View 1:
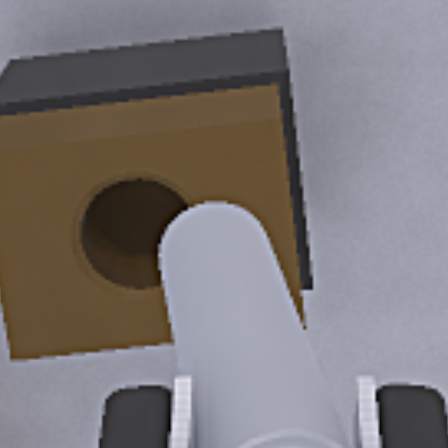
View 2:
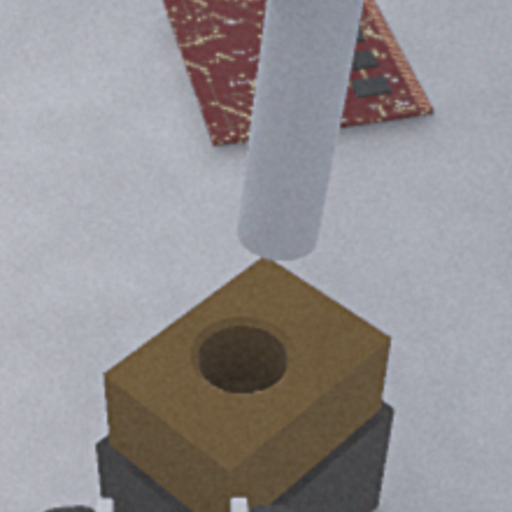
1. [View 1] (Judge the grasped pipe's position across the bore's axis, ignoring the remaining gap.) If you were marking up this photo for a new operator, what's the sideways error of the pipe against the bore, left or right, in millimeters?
Right, 11.4 mm

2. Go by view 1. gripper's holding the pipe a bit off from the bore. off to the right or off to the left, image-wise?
to the right

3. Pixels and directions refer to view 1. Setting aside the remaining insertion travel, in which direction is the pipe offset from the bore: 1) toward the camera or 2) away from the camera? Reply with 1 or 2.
1

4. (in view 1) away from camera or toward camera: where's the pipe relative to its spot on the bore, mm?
toward camera, 6.1 mm

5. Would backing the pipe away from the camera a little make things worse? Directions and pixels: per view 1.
No

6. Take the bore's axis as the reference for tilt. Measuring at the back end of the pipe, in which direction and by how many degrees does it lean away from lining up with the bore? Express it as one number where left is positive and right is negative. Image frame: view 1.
-6°

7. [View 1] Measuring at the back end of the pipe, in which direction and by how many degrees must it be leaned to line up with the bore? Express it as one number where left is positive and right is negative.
+6°

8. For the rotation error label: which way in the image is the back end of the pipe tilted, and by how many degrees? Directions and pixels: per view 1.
Right, 6°
